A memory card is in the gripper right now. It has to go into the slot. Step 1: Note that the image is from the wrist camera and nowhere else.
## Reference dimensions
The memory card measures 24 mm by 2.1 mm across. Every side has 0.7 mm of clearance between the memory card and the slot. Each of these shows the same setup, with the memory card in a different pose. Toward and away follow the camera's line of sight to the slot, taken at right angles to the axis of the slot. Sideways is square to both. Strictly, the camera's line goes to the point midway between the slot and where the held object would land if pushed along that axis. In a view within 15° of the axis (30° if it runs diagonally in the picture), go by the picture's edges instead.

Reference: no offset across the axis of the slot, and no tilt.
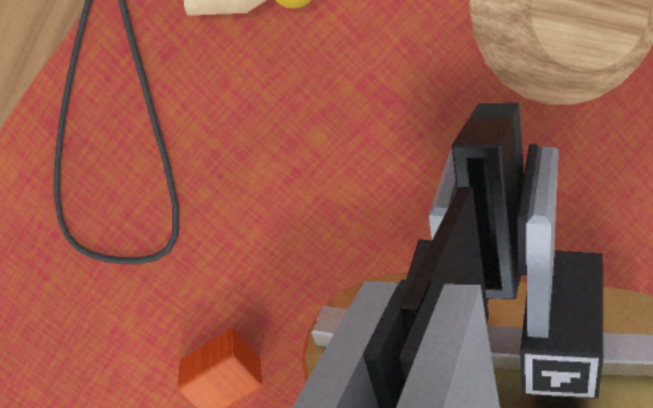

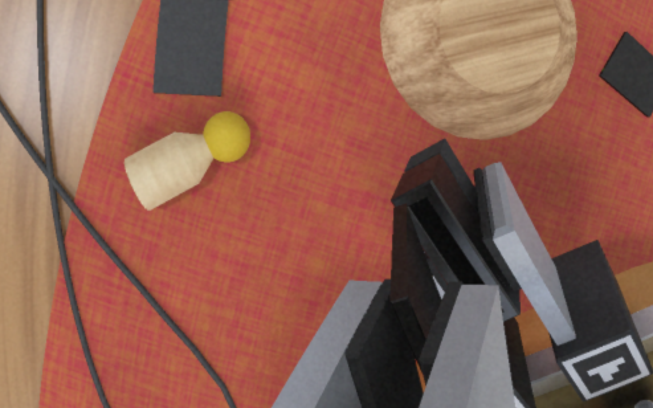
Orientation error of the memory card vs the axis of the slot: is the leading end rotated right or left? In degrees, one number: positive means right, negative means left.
-8

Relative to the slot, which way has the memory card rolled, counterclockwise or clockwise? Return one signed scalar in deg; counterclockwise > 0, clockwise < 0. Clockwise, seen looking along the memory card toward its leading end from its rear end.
-14

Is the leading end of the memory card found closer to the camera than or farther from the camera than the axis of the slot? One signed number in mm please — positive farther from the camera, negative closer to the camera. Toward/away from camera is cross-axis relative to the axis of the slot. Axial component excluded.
-1.1

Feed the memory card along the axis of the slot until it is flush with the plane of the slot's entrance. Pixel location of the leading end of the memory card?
(429,249)

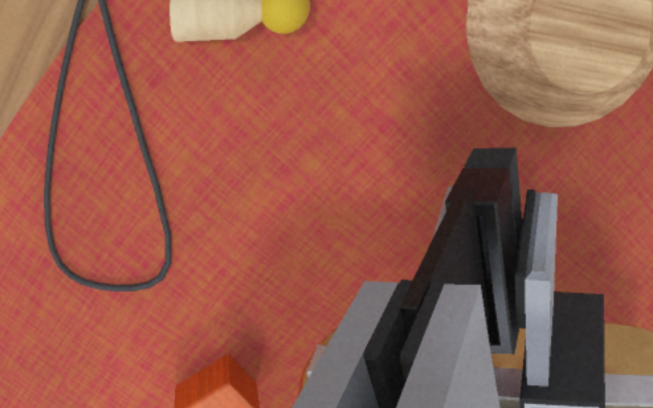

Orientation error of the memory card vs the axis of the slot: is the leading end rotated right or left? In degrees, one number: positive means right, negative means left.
0

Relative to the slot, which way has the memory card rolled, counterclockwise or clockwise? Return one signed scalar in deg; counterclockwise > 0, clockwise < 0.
0

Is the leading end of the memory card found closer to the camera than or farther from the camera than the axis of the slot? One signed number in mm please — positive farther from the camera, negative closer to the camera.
-5.8

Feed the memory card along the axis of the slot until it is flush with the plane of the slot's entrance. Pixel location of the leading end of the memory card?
(475,251)

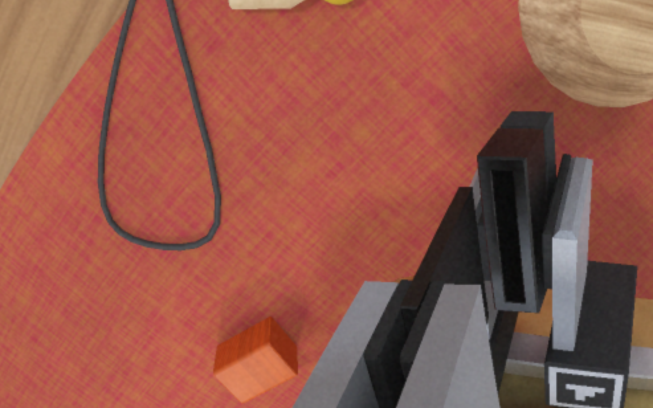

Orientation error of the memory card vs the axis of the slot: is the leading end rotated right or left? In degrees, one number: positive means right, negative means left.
-5

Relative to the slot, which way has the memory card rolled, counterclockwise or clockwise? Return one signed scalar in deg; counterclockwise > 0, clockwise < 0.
0

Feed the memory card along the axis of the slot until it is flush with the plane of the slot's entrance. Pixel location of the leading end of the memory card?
(486,233)

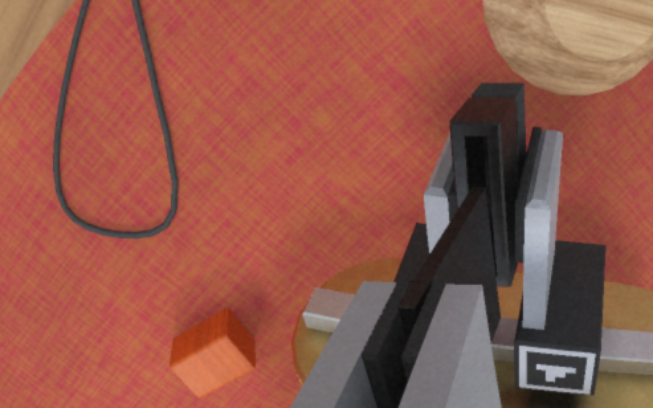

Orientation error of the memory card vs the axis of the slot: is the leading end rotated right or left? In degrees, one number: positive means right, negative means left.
2

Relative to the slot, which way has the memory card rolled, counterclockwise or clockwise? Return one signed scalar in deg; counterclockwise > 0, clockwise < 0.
2

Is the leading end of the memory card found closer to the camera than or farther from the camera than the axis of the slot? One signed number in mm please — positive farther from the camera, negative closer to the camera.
3.7

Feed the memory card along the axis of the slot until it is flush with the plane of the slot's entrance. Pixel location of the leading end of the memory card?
(494,237)

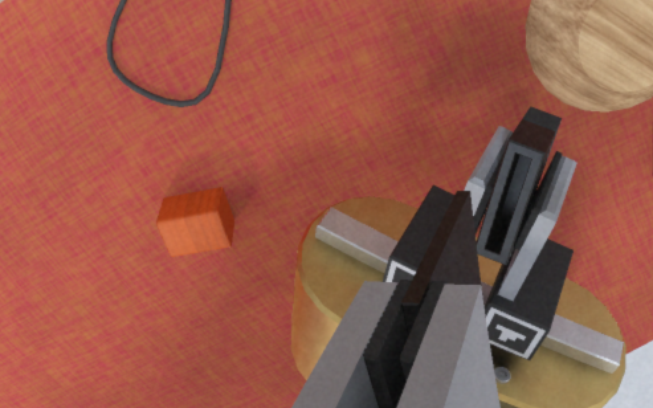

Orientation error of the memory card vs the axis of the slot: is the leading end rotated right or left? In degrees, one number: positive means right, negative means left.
-4

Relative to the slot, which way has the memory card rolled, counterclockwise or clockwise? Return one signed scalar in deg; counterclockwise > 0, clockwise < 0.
21

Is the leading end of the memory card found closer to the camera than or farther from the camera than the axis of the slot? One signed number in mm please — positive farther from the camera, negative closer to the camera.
-9.9

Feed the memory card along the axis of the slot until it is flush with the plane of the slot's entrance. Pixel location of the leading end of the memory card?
(520,167)

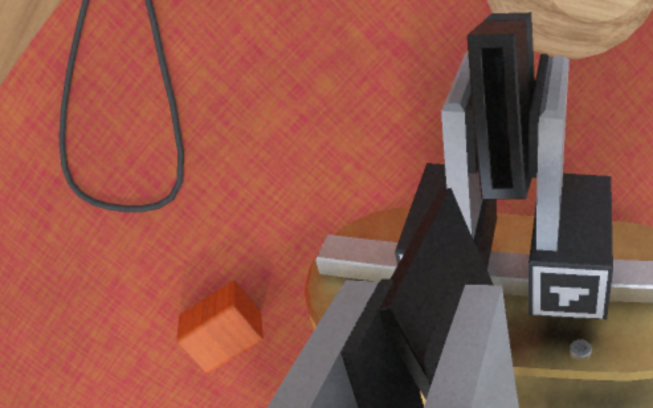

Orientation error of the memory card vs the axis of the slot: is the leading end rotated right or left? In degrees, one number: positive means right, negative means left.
0

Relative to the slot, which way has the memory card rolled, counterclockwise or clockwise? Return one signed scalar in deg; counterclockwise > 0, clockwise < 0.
16

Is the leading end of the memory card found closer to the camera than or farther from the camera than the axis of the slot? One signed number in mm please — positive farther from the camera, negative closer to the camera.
16.1

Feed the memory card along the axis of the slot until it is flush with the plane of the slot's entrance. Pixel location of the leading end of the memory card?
(490,208)

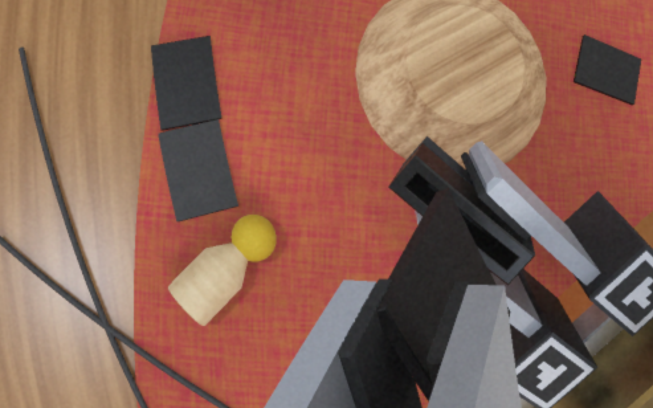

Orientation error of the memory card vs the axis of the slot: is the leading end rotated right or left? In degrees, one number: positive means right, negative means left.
9

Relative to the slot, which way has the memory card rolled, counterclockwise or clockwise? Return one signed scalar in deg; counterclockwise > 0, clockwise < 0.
-27

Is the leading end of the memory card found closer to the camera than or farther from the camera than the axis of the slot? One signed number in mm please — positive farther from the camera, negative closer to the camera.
-1.2

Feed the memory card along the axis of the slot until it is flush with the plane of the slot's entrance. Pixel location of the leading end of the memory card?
(476,218)
